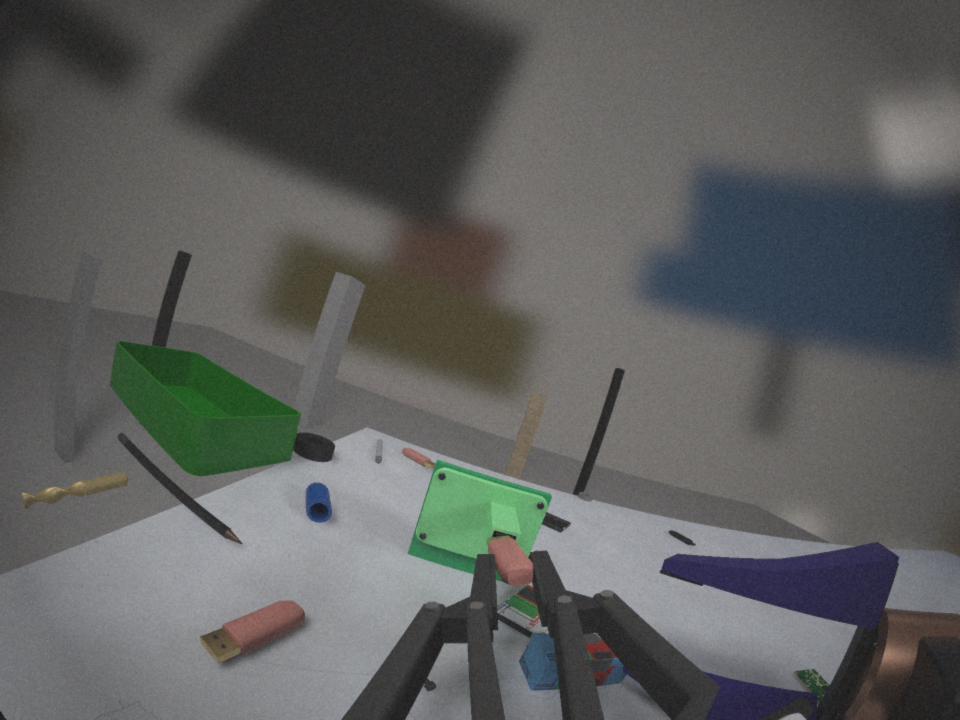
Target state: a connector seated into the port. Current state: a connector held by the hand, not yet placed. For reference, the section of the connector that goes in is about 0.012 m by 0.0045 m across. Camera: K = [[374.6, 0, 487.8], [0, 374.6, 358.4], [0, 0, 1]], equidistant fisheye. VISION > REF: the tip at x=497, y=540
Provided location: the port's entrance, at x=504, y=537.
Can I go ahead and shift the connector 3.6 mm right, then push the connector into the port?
No. Tilt the connector's back end 9° left and 7° away from the camera, pivoting on its tip. Turn it 20° clockwise, as seen from its back end. Then make that move, and push it straight in.

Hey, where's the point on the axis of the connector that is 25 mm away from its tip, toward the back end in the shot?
x=507, y=556

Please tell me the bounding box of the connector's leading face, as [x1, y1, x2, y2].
[486, 535, 508, 545]

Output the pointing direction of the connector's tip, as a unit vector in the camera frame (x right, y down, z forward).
[-0.16, 0.17, 0.97]

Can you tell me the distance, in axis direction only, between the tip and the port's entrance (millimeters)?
3.5

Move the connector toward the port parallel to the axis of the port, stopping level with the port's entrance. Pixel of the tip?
x=497, y=537
